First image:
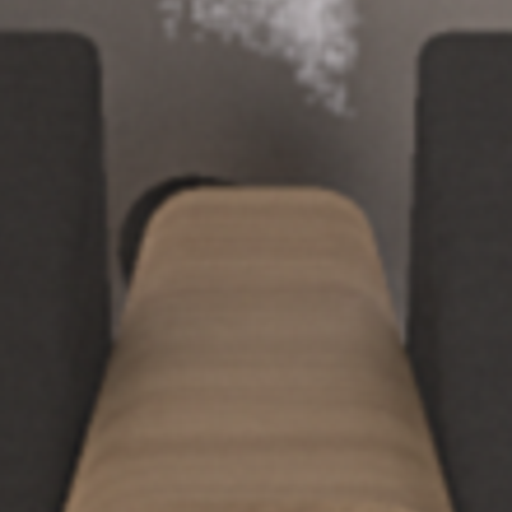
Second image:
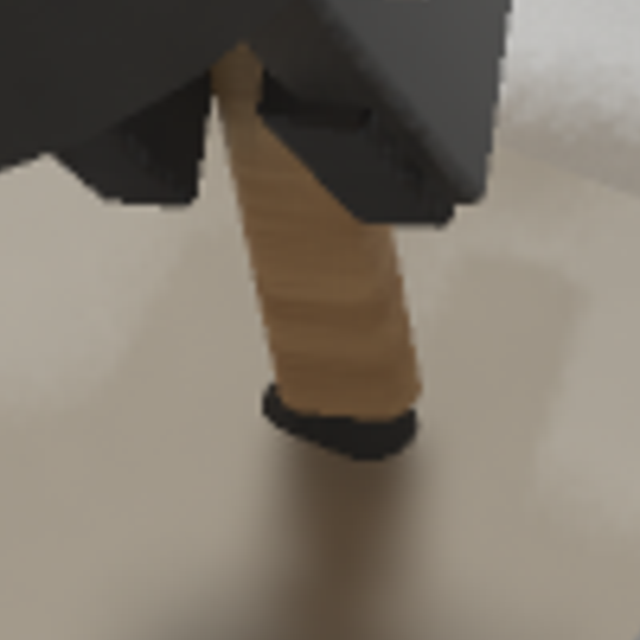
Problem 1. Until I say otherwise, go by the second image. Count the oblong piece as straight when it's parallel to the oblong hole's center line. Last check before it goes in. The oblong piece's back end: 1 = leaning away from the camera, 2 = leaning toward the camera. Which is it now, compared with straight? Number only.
2
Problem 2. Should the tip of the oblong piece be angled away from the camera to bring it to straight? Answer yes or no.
no
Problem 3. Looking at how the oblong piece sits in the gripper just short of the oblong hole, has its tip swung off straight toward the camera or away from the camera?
Its tip has swung 2° away from the camera.
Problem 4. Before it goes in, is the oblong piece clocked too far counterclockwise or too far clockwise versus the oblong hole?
counterclockwise
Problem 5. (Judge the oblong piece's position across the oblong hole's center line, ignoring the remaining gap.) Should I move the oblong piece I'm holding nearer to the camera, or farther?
I should move it nearer.
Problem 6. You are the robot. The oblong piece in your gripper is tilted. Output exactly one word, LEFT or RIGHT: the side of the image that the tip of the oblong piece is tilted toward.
RIGHT
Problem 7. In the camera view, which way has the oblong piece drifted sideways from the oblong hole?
To the right
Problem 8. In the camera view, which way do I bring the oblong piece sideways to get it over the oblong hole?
To the left
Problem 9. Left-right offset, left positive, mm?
-0.9 mm
